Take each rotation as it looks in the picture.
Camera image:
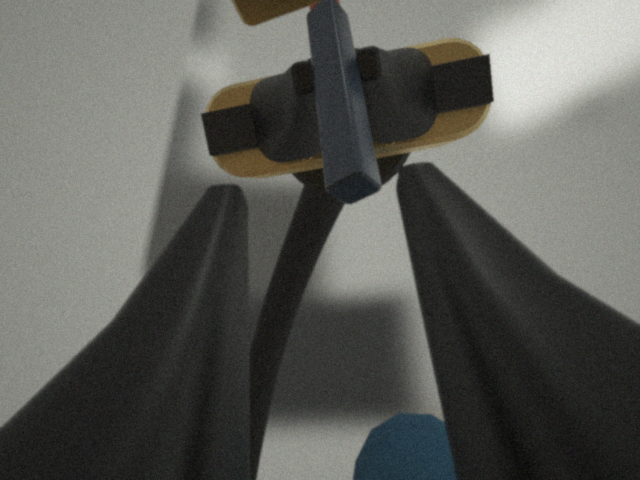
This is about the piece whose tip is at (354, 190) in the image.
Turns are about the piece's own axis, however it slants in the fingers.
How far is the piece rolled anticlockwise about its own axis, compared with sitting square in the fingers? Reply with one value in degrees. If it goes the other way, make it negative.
29
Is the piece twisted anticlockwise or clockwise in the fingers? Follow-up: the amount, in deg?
29° anticlockwise
